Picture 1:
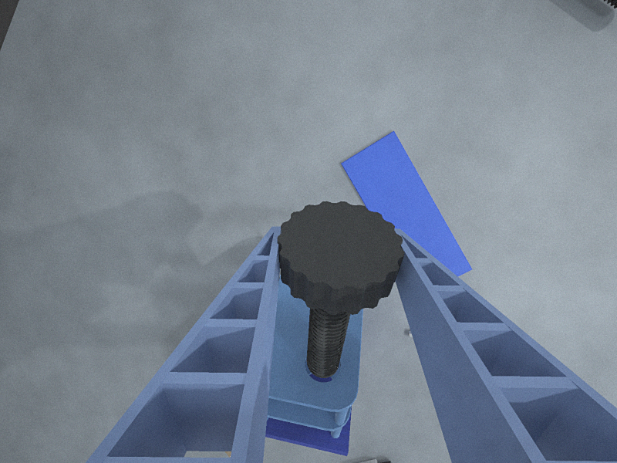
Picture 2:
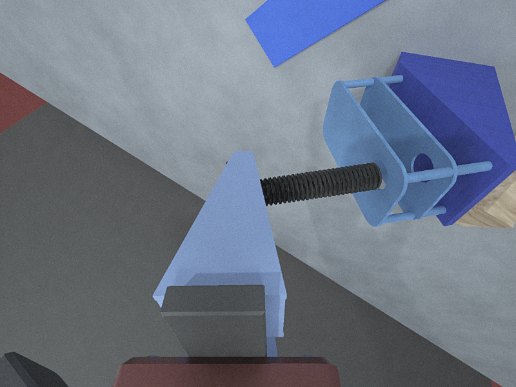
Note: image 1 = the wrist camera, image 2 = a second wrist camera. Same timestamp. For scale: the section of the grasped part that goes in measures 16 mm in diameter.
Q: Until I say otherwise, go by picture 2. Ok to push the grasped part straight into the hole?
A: Yes. It's lined up and straight, so push it straight in.
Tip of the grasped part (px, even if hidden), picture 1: [322, 362]
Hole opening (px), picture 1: [322, 364]
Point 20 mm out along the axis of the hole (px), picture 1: [325, 343]
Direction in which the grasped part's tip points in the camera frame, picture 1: [-0.02, 0.74, 0.67]
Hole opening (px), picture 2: [378, 174]
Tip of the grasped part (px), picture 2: [374, 176]
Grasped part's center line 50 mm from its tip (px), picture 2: [289, 188]
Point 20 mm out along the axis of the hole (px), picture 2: [344, 179]
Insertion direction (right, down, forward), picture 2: [0.98, -0.15, 0.10]
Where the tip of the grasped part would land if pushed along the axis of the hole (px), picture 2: [378, 175]
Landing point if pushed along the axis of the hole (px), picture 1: [322, 364]
